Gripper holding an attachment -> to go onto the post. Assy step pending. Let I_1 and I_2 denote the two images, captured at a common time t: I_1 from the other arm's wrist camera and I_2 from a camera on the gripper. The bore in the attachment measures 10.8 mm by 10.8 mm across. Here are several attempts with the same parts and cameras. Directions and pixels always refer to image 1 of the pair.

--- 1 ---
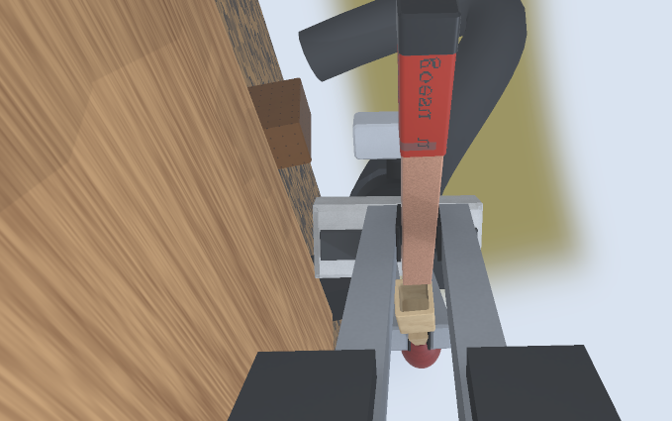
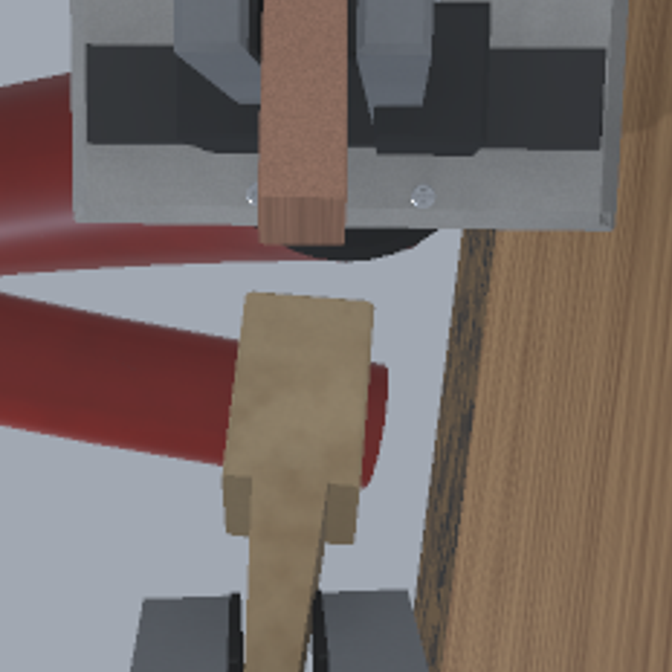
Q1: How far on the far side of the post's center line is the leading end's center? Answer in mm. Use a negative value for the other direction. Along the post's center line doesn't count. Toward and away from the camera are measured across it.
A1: -3.7
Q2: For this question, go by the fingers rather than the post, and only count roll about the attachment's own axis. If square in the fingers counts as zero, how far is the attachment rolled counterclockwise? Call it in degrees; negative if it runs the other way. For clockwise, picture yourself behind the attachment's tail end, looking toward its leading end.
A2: -1
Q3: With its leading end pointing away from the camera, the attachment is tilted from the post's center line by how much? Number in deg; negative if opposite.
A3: -6
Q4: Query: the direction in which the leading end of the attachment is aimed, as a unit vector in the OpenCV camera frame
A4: [-0.04, -0.53, -0.85]

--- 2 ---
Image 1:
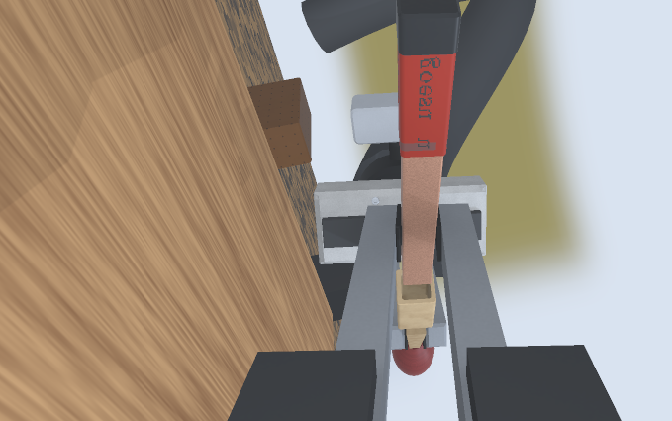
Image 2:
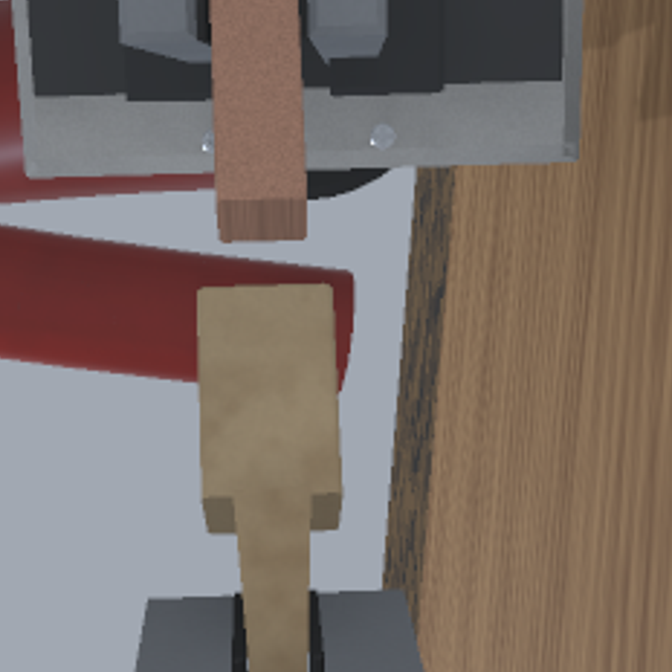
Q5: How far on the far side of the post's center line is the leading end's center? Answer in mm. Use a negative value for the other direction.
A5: 0.0
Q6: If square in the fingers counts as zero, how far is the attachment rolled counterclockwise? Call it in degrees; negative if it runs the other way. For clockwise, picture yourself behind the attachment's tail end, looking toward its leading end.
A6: 0
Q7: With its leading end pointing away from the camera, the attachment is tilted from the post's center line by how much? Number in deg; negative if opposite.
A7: 0
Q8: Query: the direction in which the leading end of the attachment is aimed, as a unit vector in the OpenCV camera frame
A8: [0.02, -0.62, -0.78]

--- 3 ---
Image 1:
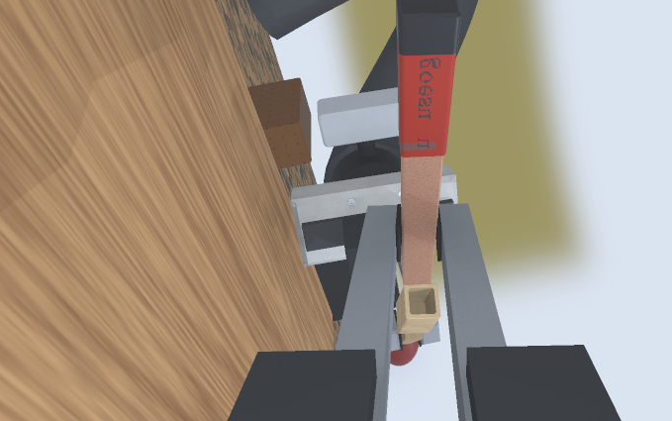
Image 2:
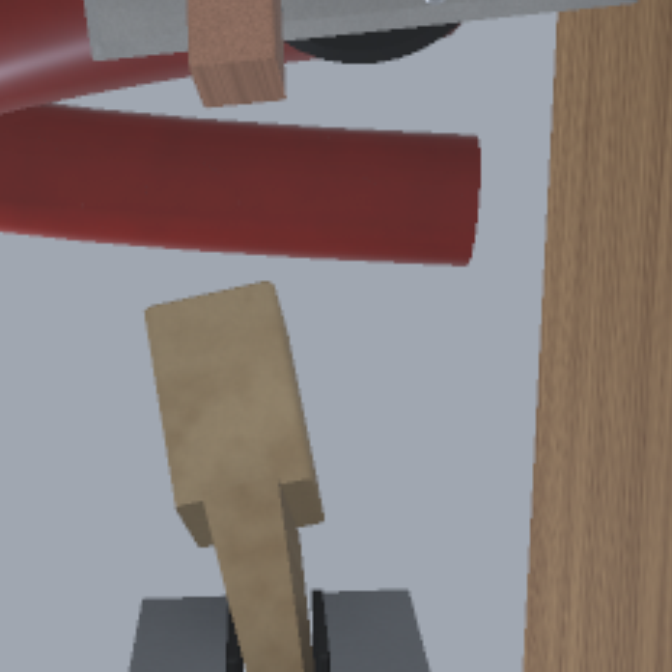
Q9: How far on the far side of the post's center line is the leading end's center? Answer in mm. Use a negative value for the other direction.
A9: 2.7
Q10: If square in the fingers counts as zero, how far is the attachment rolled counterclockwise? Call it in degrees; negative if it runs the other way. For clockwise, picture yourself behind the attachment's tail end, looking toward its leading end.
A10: 7
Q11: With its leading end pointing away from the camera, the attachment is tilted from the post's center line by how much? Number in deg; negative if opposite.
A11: -6
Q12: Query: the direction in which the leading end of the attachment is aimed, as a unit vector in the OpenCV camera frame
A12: [0.18, -0.52, -0.84]

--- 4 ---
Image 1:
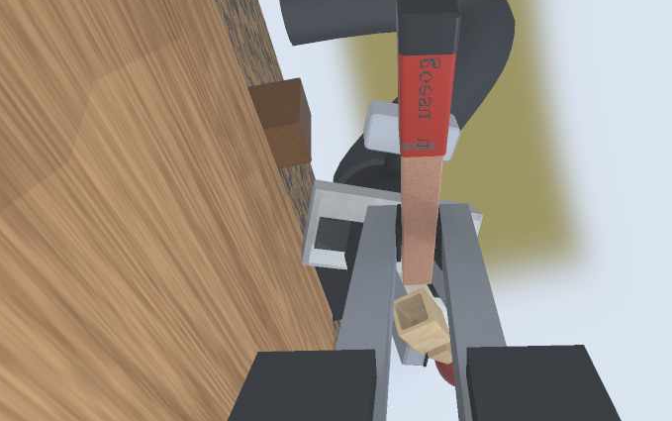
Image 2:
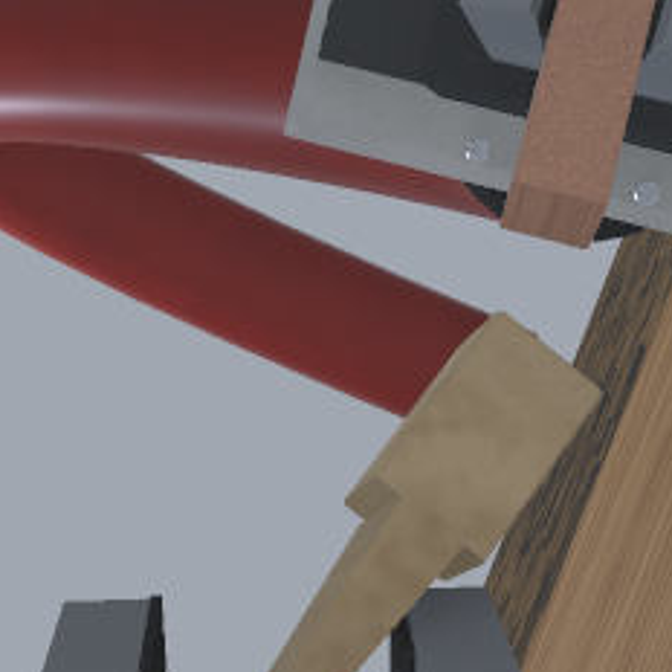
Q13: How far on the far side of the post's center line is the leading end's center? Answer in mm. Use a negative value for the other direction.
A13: -8.9
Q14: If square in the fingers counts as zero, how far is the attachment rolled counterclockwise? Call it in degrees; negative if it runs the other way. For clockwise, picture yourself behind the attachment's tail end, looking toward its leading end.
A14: -14
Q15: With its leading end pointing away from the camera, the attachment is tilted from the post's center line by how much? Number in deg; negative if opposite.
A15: -3
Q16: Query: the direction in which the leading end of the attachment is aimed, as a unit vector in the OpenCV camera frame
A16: [-0.32, -0.55, -0.77]

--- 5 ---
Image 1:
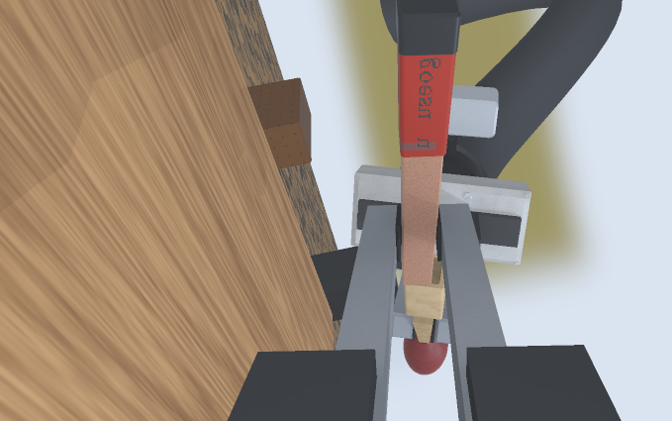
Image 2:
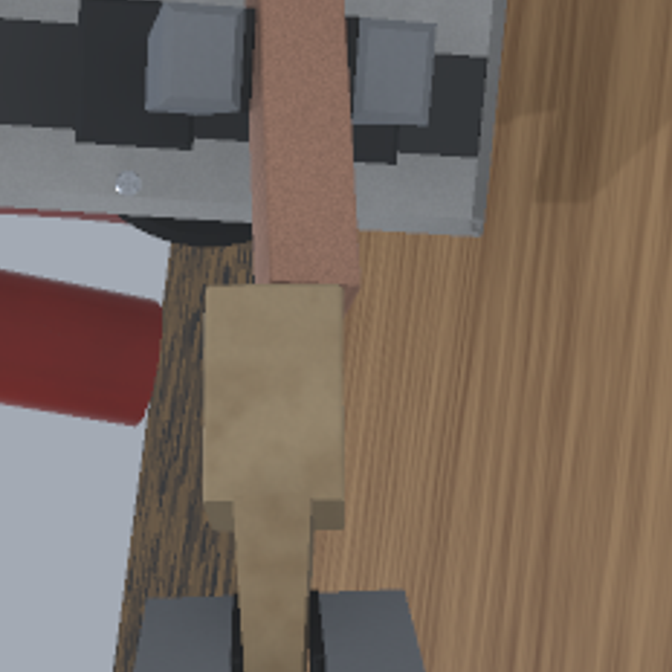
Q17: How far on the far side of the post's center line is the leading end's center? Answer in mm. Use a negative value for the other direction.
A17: 1.9
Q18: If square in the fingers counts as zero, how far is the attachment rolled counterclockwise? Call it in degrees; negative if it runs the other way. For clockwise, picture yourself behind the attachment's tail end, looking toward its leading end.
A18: 2
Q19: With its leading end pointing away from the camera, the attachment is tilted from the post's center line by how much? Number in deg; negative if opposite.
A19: 3
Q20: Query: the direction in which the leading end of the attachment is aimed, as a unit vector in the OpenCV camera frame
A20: [-0.01, -0.67, -0.75]

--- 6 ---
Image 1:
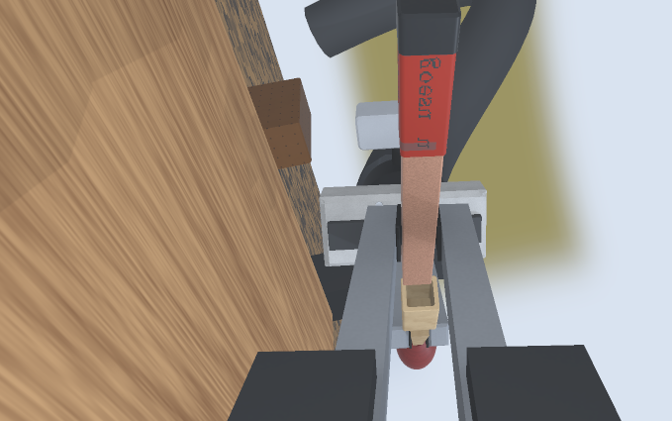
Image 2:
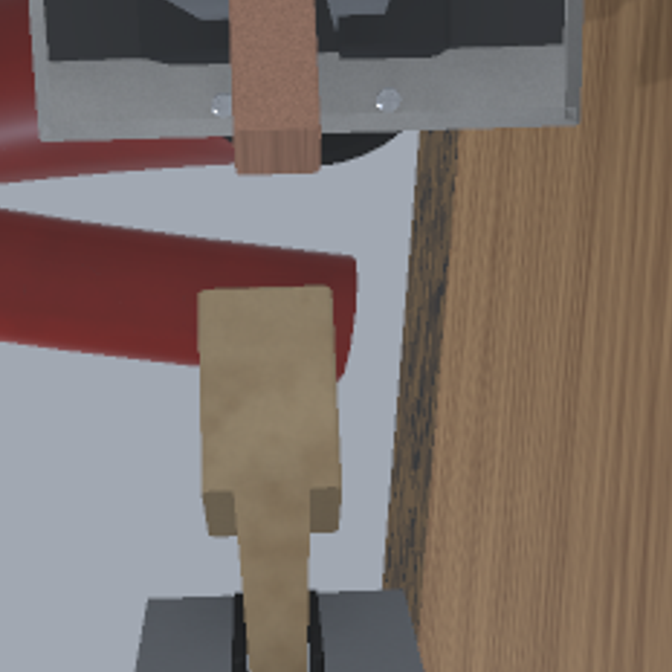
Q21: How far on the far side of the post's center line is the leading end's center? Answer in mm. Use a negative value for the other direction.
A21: 2.1
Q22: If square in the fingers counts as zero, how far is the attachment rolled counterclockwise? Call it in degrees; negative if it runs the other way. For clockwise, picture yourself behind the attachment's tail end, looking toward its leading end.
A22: 0
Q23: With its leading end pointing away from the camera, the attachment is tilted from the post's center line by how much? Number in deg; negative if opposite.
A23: -4
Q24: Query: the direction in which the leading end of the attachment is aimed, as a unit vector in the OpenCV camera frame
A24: [0.03, -0.57, -0.82]
